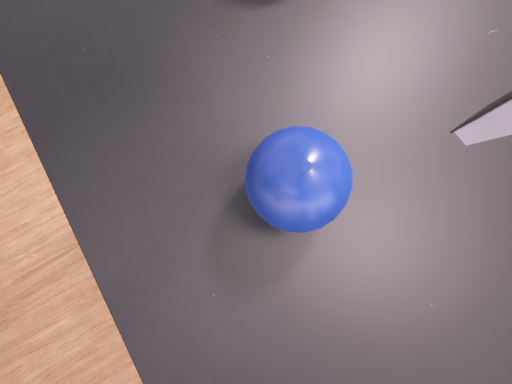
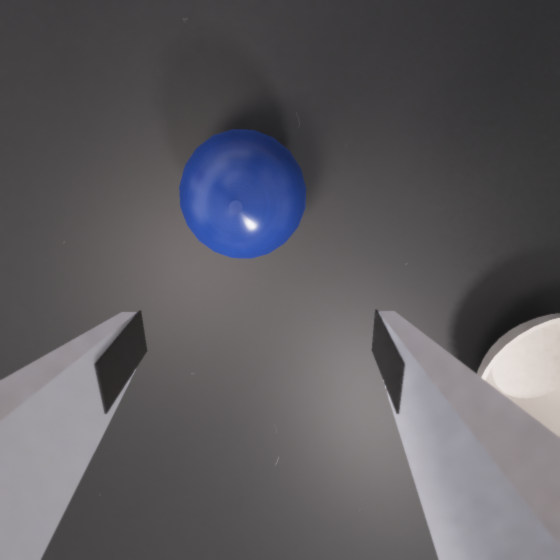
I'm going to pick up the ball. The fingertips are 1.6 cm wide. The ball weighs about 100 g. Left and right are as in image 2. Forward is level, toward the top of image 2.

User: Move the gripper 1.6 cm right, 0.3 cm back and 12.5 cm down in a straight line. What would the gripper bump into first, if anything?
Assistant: The ball
